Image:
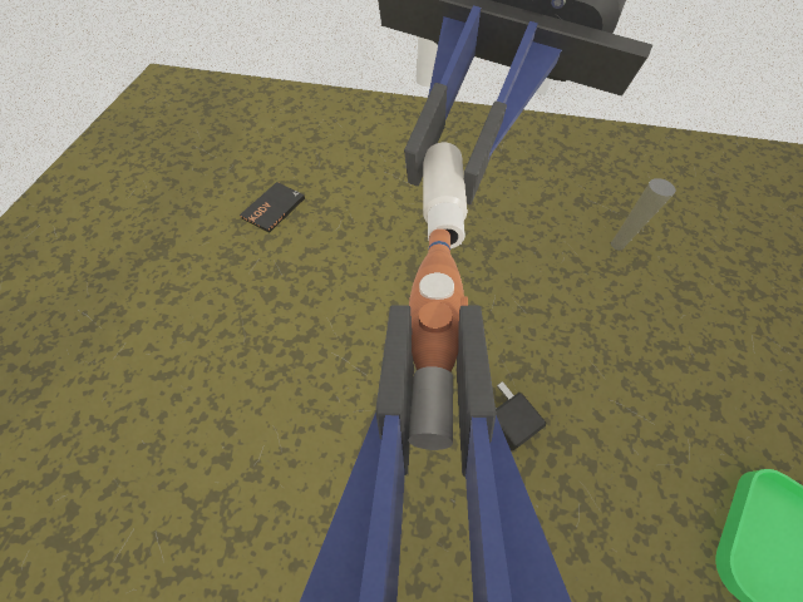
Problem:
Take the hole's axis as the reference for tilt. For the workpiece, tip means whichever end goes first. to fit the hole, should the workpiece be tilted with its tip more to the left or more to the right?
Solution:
left
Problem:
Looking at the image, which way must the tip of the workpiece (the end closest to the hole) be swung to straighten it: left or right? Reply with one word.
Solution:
left
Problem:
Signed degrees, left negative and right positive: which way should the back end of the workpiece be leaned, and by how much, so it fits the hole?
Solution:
+3°
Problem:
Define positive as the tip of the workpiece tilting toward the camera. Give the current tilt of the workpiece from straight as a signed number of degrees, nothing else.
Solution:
-5
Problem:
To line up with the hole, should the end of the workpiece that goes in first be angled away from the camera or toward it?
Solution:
toward
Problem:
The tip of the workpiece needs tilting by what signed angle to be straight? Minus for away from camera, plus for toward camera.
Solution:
+5°
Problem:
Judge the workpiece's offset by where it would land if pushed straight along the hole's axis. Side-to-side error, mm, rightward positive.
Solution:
-2.0 mm
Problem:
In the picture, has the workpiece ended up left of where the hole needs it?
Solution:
Yes
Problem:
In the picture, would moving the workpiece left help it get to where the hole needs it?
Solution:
No
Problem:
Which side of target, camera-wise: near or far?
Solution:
Near.
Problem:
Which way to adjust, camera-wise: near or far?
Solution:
Far.
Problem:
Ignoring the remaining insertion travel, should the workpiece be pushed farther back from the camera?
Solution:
Yes.
